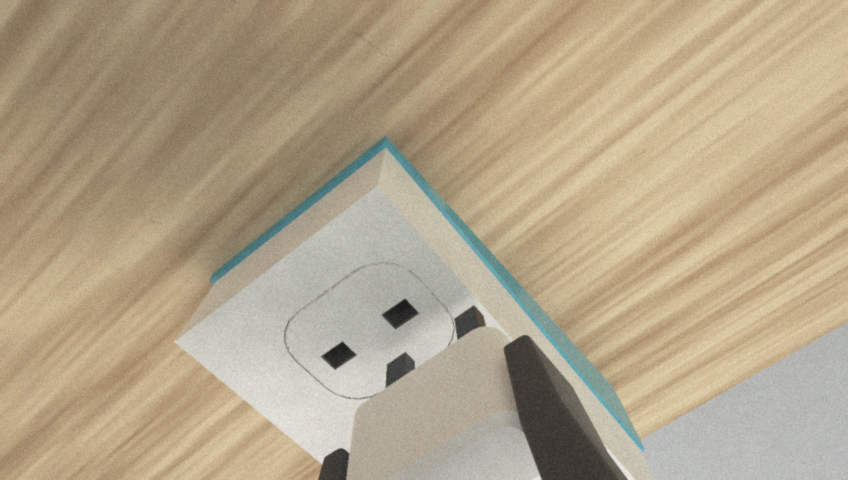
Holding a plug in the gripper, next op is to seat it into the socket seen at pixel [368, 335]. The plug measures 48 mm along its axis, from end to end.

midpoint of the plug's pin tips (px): [434, 339]
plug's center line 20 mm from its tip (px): [438, 391]
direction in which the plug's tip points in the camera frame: [-0.03, -0.41, 0.91]
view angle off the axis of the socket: 36°
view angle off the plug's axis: 35°
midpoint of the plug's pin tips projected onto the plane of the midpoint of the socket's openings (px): [433, 323]
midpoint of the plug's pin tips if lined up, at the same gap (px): [366, 351]

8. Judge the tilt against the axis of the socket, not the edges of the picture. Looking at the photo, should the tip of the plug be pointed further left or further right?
It should be pointed further right.

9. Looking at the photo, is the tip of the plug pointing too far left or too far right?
It's pointing too far left.

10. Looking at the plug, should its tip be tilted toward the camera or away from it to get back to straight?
toward

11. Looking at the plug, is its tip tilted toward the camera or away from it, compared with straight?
away

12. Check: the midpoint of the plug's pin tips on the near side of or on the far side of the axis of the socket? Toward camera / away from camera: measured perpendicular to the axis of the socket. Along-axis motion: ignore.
near side

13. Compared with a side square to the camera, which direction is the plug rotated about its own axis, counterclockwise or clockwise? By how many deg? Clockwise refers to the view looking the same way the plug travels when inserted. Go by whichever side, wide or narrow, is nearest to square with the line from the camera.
34° counterclockwise

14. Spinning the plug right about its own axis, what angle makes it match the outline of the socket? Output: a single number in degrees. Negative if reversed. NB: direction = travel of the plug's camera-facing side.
0

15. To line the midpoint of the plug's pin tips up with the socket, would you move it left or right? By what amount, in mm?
17.2 mm left

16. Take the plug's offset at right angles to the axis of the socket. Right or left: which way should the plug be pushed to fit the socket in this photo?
It should be pushed to the left.
